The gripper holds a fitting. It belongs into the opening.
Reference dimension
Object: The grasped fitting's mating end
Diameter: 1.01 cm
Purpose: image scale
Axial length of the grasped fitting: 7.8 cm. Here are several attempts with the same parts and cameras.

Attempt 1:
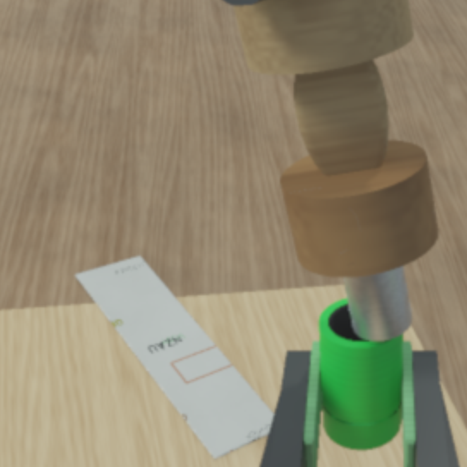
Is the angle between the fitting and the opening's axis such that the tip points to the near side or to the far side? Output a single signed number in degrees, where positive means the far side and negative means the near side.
-6.4

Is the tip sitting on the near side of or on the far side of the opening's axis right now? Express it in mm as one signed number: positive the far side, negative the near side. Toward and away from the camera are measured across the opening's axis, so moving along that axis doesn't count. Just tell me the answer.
-2.6
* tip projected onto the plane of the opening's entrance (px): [383, 330]
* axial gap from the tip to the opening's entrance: 1.1 mm

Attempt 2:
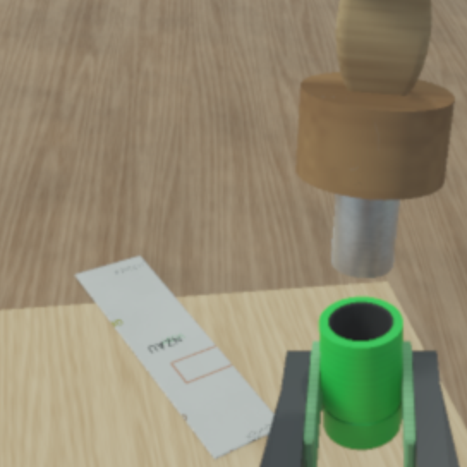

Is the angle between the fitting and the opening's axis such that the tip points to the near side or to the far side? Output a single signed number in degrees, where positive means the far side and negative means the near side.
-8.6

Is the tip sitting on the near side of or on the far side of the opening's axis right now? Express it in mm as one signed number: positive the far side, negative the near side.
-2.6
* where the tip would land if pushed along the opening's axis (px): [362, 330]
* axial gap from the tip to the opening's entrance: 13.2 mm

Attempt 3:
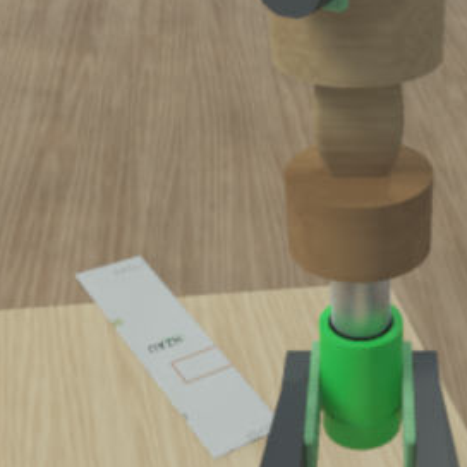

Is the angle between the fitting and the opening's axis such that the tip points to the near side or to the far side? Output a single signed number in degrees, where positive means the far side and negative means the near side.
0.0

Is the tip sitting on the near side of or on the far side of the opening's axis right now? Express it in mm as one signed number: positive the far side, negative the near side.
0.0
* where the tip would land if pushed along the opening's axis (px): [360, 321]
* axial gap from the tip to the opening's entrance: 0.1 mm
